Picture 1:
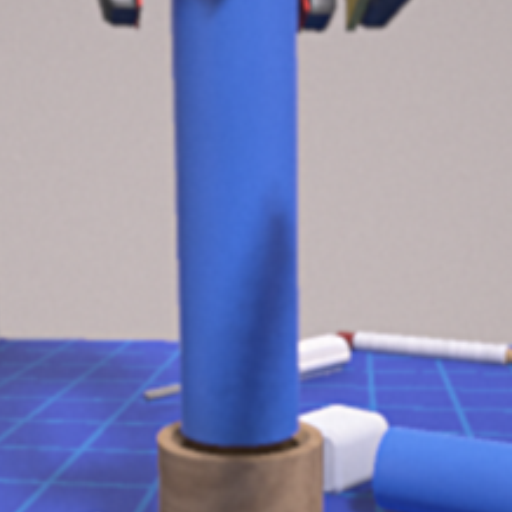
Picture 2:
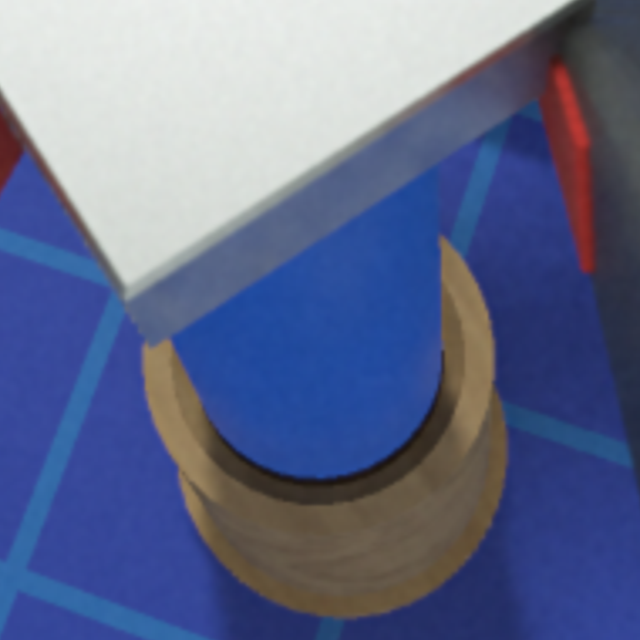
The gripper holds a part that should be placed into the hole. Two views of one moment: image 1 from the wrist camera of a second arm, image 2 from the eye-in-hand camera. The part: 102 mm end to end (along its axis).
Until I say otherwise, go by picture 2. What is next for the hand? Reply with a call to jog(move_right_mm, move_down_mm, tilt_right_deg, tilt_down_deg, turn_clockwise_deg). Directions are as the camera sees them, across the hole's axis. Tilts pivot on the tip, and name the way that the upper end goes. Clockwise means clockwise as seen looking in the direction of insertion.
jog(0.0, 0.1, 0, 0, 0)
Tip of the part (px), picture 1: (240, 427)
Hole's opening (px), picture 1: (240, 435)
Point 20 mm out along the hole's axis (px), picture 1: (239, 337)
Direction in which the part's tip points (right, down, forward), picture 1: [0.02, 0.99, 0.15]
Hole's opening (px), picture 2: (317, 354)
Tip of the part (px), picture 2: (316, 349)
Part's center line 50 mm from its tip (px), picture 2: (279, 200)
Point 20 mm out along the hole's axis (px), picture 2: (303, 304)
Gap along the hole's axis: 1.6 mm
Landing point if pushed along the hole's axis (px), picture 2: (317, 353)
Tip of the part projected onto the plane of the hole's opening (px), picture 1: (240, 435)
